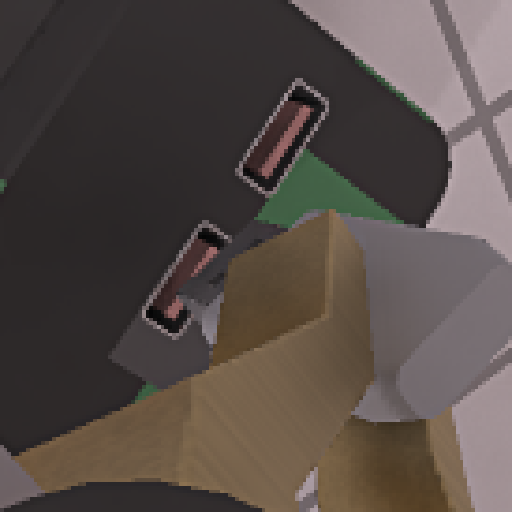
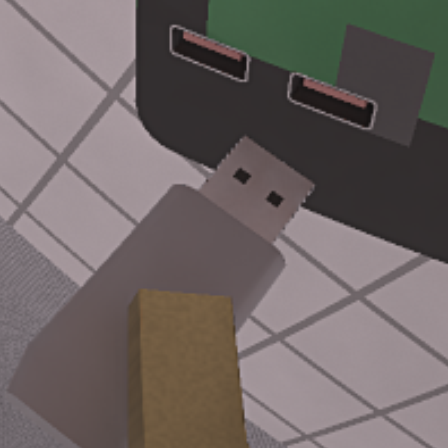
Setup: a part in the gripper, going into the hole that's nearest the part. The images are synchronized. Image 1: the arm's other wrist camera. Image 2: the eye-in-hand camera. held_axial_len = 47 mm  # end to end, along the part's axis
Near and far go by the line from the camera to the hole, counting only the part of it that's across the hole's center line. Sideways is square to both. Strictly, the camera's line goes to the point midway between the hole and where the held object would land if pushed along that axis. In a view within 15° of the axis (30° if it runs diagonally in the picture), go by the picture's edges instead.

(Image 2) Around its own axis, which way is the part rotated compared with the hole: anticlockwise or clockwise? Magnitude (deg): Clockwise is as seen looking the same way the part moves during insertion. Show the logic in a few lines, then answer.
Across its leading end, its midline runs from [240, 141] to [311, 190]
Matched to the hole, that would run from [238, 147] to [314, 184]
So it's rolled about 16° clockwise
Answer: clockwise, 16°
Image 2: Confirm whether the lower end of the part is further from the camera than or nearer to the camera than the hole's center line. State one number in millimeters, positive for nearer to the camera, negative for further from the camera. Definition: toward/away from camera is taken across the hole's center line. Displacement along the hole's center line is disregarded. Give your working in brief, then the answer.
Image 2: leading end at [275, 166], hole at [331, 101]
Image 1: leading end at [225, 270], hole at [190, 280]
Let g be the gap along the axis, d the offset away from image 2's camera, and s the offset to the right in image 2
s ≈ -1.5 mm
In image 2 it looks 11.6 mm out along the axis: 0.72 g + 0.7 d + 0.01 s = 11.6
In image 1 it looks 2.8 mm out along the axis: 0.48 g - 0.83 d - 0.29 s = 2.8
Solving: g = 12.1 mm, d = 4.1 mm
Answer: -4.1
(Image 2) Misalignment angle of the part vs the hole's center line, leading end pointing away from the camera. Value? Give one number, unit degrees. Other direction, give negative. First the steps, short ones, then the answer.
If it were straight, the part would be seen about 51° from end-on
It's seen about 58° from end-on
Its rear end leans 58 - 51 = 7° further from the camera, so its leading end points nearer to the camera
Answer: -7
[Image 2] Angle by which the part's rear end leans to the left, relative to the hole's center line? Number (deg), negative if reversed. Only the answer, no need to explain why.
3
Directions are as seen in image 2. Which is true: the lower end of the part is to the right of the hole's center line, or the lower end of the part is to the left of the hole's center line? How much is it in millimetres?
left, 1.5 mm
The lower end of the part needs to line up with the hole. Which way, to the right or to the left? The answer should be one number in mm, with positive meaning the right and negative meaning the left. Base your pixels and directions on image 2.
1.5
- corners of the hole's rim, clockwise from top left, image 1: [203, 223], [236, 246], [176, 336], [142, 314]
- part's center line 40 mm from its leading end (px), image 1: [422, 327]
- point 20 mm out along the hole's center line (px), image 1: [270, 326]
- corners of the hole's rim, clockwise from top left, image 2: [293, 72], [375, 103], [369, 129], [289, 98]
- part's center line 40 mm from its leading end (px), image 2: [92, 389]
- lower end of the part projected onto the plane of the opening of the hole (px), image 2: [311, 112]
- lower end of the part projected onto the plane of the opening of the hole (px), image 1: [179, 245]
